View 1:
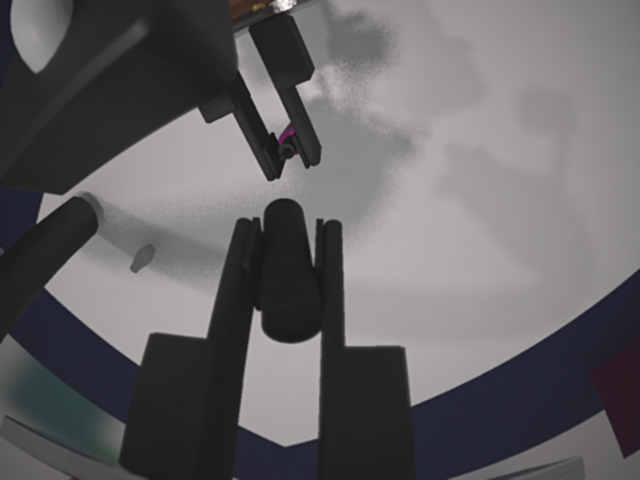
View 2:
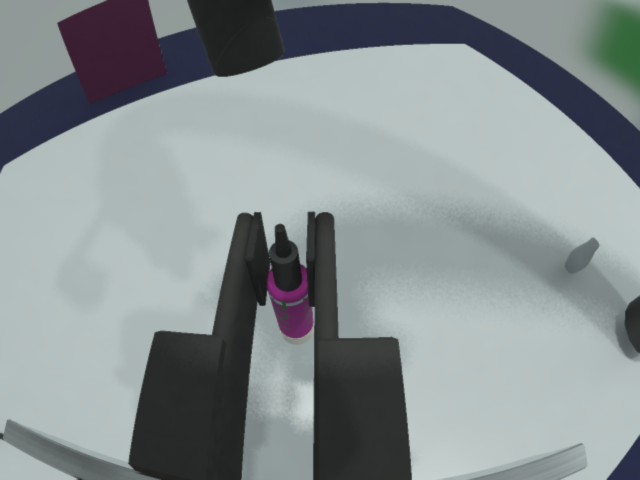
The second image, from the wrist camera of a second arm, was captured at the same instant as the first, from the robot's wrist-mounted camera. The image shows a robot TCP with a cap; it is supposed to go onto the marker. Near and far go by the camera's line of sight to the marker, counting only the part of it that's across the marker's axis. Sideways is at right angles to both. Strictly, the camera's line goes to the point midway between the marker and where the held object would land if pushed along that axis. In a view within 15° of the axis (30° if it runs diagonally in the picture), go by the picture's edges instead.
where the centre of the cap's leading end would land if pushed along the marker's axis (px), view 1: [298, 174]
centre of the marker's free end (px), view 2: [279, 227]

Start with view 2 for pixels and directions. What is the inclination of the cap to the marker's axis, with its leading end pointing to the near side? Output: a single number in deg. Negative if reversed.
7

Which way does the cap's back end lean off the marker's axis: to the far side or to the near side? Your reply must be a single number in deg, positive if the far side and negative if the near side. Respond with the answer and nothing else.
7
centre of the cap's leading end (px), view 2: [249, 62]
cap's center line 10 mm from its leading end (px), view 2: [233, 12]

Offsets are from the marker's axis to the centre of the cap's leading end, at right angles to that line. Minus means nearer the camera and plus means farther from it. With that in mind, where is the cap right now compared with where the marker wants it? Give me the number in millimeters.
+9.7 mm

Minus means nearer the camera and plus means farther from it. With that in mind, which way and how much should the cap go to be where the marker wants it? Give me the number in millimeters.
-9.7 mm
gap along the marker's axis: 36.5 mm
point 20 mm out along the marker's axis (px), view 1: [273, 176]
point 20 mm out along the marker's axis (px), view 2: [269, 161]

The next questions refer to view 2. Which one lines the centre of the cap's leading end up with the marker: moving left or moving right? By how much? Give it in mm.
1.3 mm right

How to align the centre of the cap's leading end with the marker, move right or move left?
right
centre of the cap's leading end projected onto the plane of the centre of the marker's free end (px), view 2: [269, 199]
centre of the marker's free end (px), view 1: [282, 158]

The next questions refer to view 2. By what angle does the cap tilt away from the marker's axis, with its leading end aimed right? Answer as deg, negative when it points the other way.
9

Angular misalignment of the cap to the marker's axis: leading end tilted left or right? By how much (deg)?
9 degrees right
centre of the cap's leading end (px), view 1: [283, 215]
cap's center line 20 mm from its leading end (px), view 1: [286, 250]
